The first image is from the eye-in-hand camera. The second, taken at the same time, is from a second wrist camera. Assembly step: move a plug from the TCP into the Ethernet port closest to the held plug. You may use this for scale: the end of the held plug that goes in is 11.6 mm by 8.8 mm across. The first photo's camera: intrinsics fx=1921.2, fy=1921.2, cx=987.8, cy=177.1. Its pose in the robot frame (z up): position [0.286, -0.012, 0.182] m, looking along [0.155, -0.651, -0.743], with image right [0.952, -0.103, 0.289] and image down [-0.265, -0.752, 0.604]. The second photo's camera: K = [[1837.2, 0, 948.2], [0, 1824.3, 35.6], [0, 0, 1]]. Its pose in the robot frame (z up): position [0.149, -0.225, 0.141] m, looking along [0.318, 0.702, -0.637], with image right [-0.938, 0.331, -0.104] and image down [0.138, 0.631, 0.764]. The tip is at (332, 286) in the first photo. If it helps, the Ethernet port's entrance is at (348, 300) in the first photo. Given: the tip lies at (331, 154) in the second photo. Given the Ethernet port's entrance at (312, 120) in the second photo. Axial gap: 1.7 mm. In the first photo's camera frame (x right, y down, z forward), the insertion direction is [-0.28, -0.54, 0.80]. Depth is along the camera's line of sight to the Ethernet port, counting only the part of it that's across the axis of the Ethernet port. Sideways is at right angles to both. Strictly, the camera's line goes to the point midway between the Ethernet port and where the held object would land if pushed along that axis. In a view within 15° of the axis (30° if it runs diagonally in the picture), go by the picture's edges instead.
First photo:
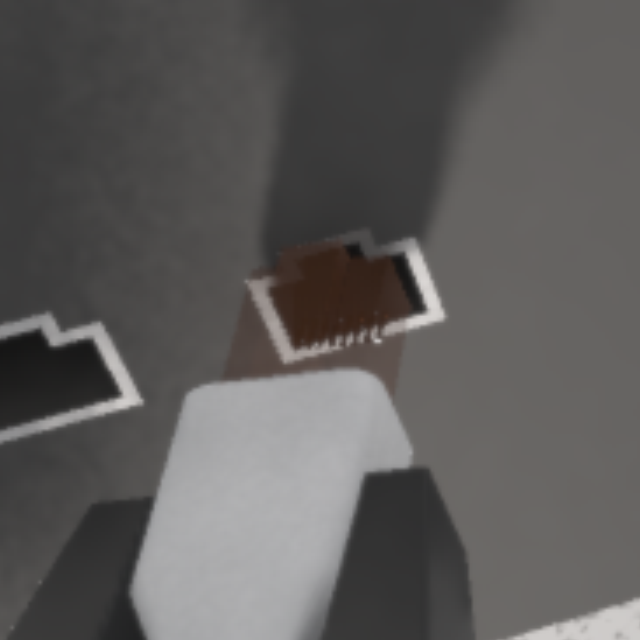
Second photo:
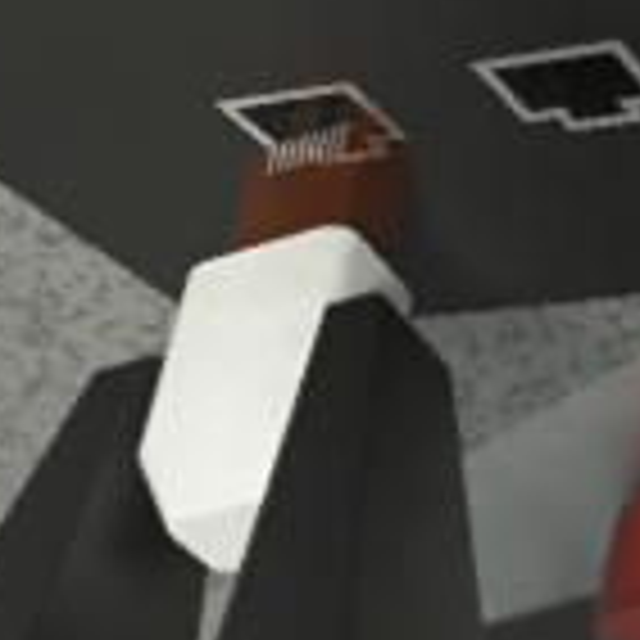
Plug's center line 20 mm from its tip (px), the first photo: (290, 471)
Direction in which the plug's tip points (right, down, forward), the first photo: [-0.08, -0.68, 0.73]
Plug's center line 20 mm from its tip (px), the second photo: (292, 329)
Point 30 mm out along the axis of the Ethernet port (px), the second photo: (210, 432)
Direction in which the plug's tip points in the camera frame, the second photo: [-0.08, -0.68, 0.73]
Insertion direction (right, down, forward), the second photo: [0.08, -0.81, 0.58]
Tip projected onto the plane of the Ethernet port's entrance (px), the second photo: (336, 137)
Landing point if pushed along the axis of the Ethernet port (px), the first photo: (332, 274)

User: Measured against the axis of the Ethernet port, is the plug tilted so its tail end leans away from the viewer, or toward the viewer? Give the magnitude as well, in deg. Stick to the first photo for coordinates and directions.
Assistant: 11.1° away

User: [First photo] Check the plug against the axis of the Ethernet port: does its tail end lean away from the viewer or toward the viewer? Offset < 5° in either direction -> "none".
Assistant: Away

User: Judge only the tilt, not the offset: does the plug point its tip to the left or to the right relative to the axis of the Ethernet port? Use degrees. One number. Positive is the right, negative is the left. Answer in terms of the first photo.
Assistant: 9.5

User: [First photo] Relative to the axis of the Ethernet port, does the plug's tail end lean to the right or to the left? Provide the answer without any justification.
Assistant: Left

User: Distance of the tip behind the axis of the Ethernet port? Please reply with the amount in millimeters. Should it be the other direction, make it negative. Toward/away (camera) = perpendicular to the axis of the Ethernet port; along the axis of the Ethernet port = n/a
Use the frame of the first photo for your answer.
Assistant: -2.9

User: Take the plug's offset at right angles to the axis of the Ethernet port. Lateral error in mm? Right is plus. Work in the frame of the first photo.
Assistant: -1.3 mm

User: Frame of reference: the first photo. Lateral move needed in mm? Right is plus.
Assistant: 1.3 mm

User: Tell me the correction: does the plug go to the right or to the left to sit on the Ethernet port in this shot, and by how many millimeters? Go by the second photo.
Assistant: To the left, 2.4 millimeters

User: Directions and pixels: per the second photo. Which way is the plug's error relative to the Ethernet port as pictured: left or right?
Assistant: Right

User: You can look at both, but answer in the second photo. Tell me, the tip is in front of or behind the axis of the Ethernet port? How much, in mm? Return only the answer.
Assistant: 2.0 mm behind

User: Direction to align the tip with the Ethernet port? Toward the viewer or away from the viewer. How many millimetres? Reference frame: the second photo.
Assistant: 2.0 mm toward
